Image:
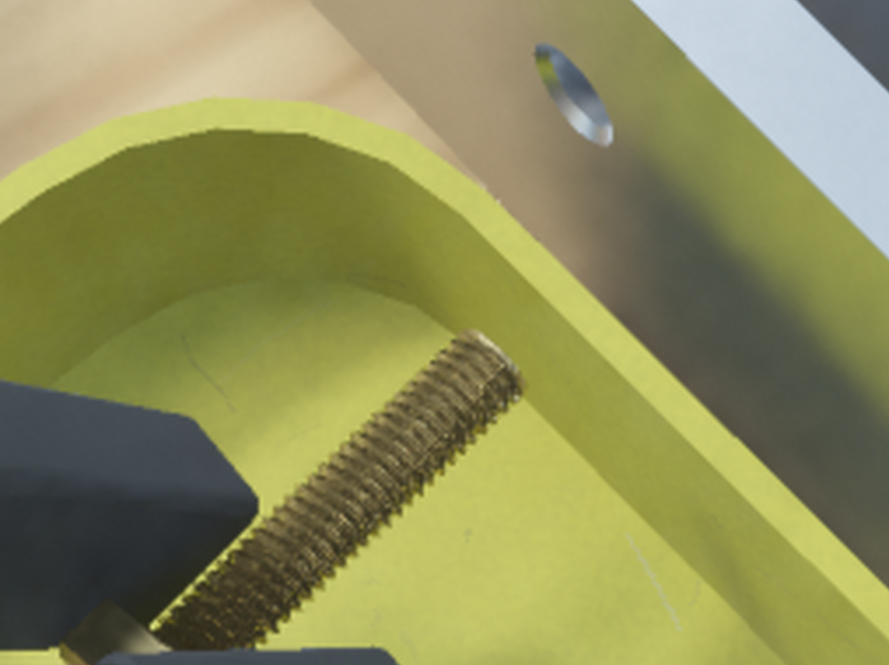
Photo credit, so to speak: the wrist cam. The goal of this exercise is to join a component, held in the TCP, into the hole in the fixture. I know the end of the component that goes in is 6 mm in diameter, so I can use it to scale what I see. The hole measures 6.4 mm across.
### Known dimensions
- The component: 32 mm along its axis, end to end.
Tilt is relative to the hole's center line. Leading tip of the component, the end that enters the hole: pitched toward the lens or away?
Away

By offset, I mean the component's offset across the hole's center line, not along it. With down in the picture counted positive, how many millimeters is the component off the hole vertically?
11 mm

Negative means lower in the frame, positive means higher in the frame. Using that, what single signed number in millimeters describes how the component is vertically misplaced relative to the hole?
-11 mm

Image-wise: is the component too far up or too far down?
Too far down

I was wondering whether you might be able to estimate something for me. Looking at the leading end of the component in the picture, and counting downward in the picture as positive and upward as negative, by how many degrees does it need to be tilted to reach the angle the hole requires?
+5°

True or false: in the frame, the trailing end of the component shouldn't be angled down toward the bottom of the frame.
True

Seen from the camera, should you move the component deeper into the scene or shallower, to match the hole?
Deeper

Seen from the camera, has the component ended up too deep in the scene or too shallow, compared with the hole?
Too shallow
